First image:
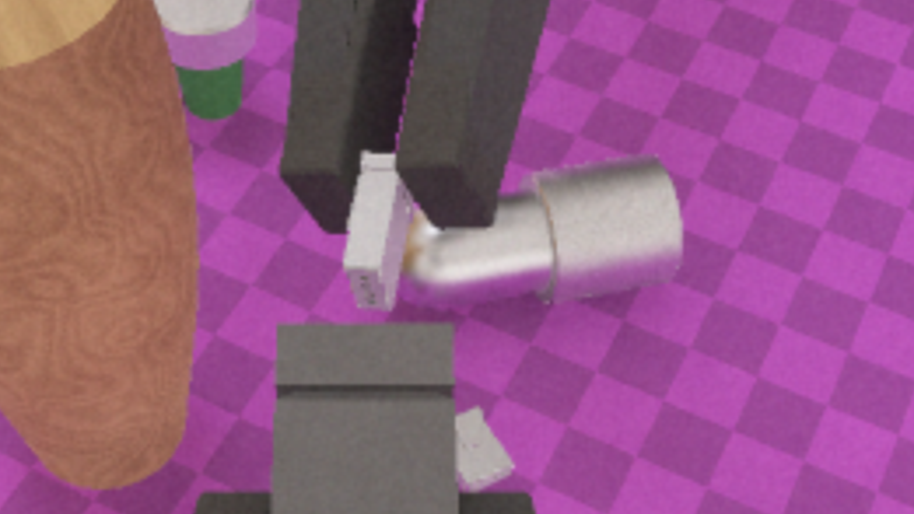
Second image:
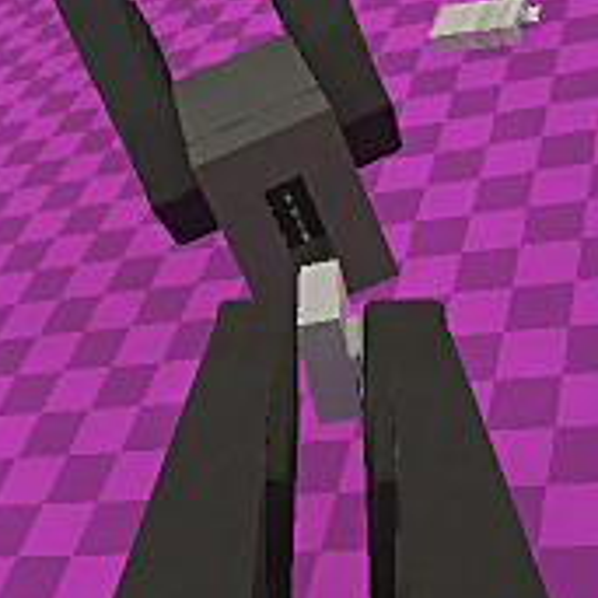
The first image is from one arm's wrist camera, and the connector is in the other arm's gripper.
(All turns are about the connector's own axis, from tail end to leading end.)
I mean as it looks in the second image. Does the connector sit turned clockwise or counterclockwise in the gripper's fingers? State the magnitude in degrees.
13° counterclockwise

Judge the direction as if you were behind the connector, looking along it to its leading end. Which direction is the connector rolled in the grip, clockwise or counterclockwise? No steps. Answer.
Counterclockwise

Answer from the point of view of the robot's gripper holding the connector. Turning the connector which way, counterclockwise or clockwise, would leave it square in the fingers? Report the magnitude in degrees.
13° clockwise

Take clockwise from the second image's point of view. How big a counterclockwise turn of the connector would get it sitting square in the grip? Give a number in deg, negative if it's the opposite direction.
-13
